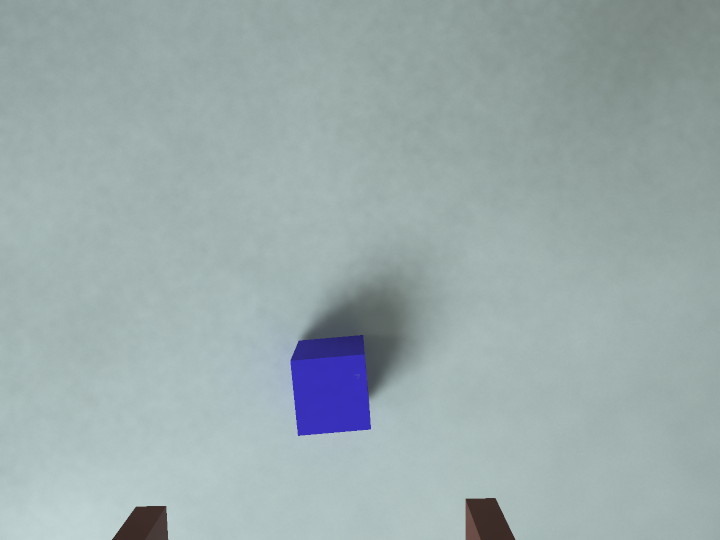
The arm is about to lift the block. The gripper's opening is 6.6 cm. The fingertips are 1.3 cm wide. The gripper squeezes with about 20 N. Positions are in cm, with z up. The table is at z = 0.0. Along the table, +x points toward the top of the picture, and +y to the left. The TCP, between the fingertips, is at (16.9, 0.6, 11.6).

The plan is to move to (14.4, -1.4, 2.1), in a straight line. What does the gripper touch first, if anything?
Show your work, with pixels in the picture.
Path of the gripper's tip: (317, 526) to (386, 457)
Height above the table: 11.6 cm to 2.1 cm
Nothing is in the way.
Answer: Nothing

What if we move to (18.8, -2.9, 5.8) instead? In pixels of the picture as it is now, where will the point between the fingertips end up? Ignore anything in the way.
(439, 371)

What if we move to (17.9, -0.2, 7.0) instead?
(352, 411)
